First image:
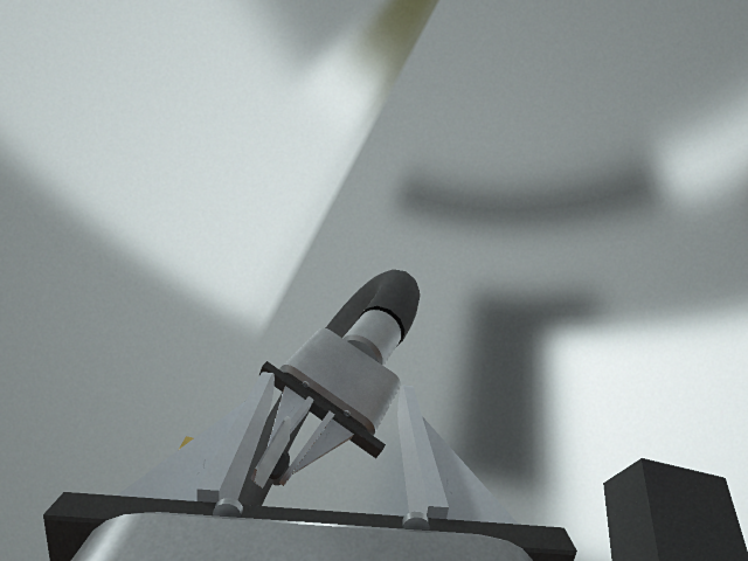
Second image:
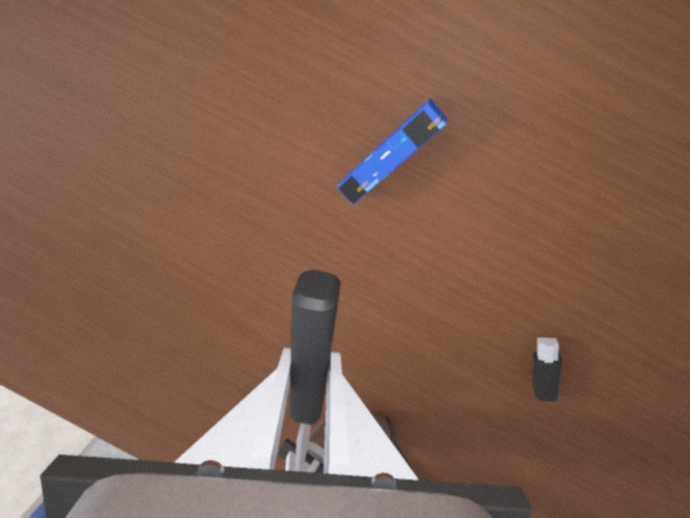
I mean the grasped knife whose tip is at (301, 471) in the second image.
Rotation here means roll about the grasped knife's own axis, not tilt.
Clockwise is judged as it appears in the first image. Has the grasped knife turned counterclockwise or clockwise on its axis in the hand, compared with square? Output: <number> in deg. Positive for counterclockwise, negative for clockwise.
+7

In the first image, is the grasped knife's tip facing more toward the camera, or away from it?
toward

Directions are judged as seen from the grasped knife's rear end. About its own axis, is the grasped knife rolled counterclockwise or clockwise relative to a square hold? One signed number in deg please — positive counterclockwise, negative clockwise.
-7

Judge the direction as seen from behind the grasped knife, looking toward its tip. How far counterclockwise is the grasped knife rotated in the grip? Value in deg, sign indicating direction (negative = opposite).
-7
